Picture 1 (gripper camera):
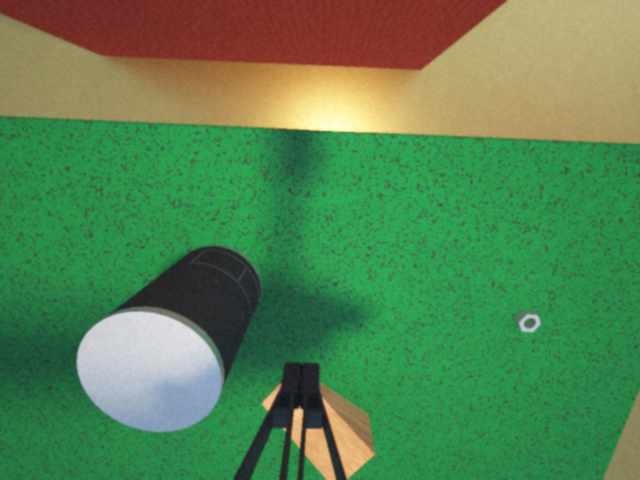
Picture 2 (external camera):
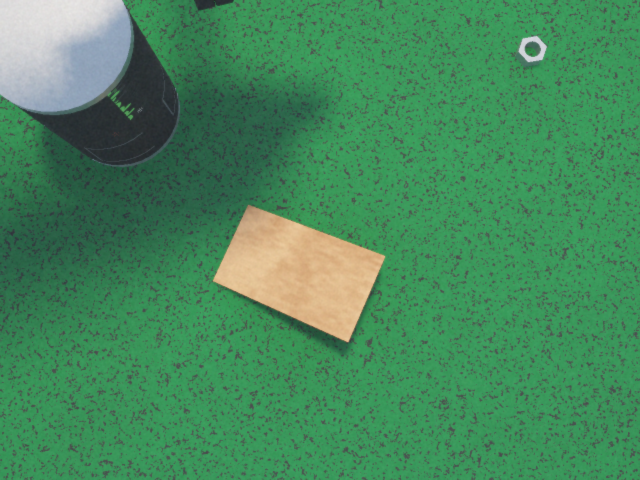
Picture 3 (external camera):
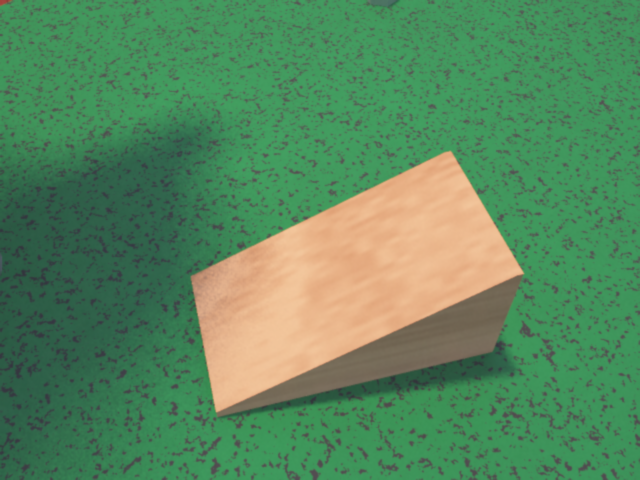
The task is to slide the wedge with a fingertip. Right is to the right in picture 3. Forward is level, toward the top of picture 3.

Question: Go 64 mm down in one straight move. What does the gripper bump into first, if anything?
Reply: Nothing
